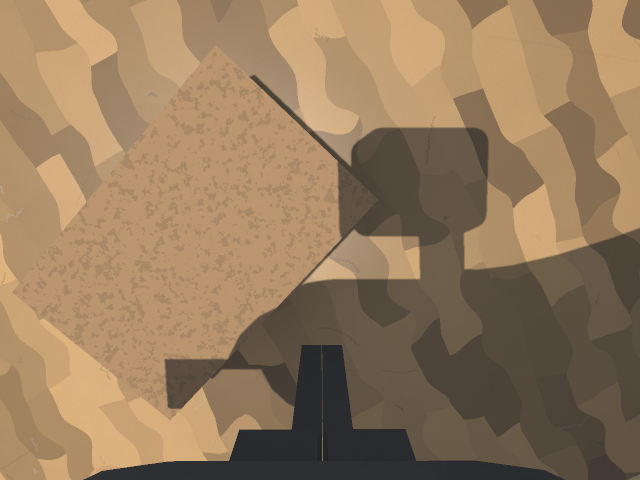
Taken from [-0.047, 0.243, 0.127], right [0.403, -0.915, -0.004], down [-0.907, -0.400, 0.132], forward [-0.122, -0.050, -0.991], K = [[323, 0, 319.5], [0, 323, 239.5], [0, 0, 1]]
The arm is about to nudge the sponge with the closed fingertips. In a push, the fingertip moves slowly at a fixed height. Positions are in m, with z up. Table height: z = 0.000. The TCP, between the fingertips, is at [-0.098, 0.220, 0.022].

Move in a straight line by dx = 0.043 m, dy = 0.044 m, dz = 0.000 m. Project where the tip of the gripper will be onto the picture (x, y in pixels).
[250, 189]

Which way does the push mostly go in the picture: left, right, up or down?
up

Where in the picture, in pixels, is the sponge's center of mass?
[206, 241]

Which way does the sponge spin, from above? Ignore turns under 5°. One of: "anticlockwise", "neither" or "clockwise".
anticlockwise

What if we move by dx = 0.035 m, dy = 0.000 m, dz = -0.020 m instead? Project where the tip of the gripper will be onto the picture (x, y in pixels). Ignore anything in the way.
[358, 255]

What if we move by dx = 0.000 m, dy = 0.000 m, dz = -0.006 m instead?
[321, 349]
